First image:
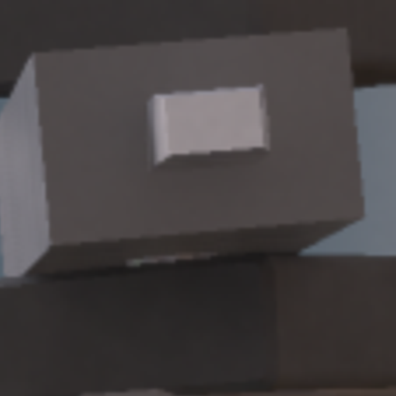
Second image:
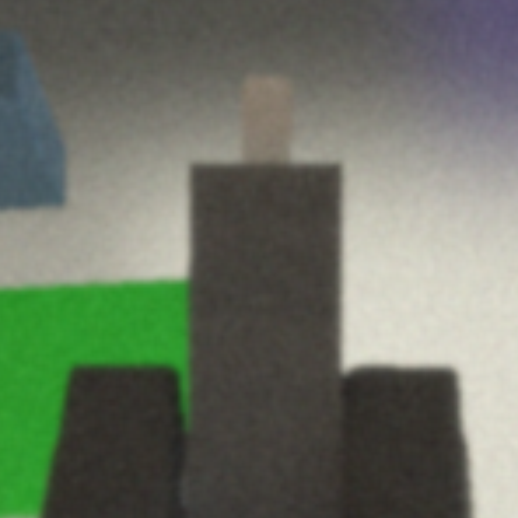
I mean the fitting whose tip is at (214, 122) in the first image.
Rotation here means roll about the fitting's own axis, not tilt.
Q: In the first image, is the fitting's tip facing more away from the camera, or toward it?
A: Toward
